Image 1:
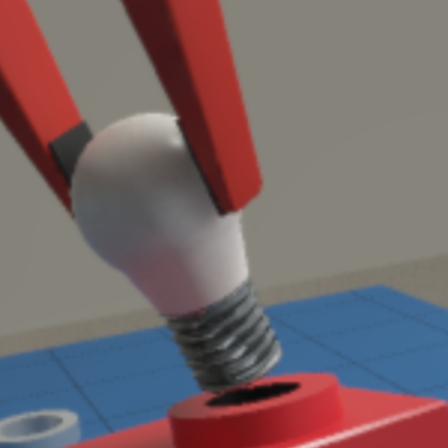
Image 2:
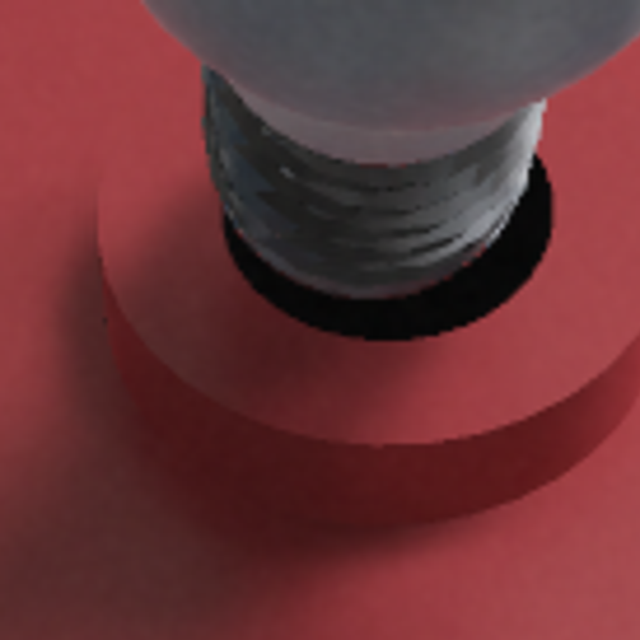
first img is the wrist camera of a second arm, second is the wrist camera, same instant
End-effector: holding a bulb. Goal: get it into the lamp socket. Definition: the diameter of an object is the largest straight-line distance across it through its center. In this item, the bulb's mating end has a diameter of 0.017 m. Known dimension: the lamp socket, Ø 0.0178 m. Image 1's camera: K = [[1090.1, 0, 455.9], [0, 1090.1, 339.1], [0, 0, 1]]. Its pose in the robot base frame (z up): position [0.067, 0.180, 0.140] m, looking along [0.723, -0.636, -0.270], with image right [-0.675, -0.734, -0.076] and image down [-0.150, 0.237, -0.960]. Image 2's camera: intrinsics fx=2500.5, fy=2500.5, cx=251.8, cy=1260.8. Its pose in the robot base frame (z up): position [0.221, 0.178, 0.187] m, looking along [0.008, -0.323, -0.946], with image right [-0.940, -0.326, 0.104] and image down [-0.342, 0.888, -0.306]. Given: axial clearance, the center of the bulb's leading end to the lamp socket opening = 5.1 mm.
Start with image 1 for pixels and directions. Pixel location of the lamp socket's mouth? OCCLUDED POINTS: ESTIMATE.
(253, 394)

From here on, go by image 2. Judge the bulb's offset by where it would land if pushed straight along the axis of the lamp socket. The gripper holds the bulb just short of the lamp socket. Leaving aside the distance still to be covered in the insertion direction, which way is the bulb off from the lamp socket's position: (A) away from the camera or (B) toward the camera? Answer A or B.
B

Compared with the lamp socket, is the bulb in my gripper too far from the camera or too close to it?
It's too close to the camera.

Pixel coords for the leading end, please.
(367, 144)

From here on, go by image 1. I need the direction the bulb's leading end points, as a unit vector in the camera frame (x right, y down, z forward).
[0.30, 0.83, 0.47]

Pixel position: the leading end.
(240, 368)

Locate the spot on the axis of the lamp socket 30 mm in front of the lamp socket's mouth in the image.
(221, 231)

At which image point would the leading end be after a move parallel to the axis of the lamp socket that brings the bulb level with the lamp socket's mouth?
(246, 395)

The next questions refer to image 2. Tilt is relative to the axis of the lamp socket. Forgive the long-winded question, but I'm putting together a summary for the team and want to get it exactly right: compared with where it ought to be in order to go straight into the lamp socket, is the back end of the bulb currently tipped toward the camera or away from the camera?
Toward

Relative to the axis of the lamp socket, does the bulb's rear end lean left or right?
right

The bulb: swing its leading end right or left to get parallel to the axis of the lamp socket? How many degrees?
2° right

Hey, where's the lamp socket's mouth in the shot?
(387, 208)

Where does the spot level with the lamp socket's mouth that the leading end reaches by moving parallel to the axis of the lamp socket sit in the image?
(365, 218)

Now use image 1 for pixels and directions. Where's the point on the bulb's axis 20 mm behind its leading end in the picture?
(195, 274)
